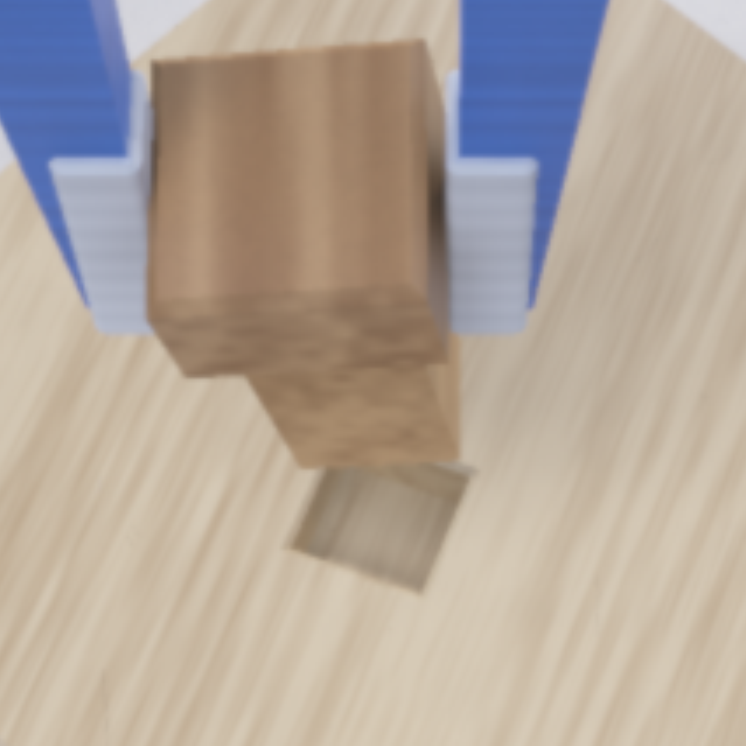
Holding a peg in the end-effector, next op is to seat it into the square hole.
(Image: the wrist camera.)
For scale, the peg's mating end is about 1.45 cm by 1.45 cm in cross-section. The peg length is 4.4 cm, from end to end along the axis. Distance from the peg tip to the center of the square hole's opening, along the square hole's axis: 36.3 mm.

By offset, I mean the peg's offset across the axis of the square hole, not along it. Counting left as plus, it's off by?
-0.6 mm
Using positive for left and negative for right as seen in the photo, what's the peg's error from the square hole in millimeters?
-0.6 mm
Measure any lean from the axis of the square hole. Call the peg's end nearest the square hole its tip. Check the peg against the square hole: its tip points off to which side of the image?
Right
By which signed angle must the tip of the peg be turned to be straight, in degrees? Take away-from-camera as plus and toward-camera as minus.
-7°
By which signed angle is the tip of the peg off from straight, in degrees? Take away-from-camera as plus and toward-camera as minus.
+7°
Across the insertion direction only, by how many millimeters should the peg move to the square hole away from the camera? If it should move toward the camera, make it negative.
+5.5 mm
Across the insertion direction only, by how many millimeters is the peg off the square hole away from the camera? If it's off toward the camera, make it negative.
-5.5 mm
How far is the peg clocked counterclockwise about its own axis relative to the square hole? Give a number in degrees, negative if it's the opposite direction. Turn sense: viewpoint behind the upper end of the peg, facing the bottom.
21
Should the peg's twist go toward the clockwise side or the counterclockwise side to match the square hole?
clockwise
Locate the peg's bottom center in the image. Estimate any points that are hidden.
(381, 390)
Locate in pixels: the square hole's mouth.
(381, 509)
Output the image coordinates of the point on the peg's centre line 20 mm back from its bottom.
(342, 303)
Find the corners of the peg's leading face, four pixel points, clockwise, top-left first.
(307, 324), (454, 315), (456, 457), (306, 465)
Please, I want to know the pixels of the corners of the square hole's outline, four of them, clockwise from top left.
(342, 428), (471, 473), (420, 592), (289, 545)
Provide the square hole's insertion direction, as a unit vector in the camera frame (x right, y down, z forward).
[0.00, 0.36, 0.93]
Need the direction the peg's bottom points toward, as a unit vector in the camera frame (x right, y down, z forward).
[0.13, 0.23, 0.97]
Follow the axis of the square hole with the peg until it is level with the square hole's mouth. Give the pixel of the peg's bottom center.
(389, 555)
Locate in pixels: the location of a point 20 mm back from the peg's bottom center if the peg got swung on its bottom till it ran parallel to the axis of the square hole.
(374, 273)
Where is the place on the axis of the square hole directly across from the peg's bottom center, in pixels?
(371, 337)
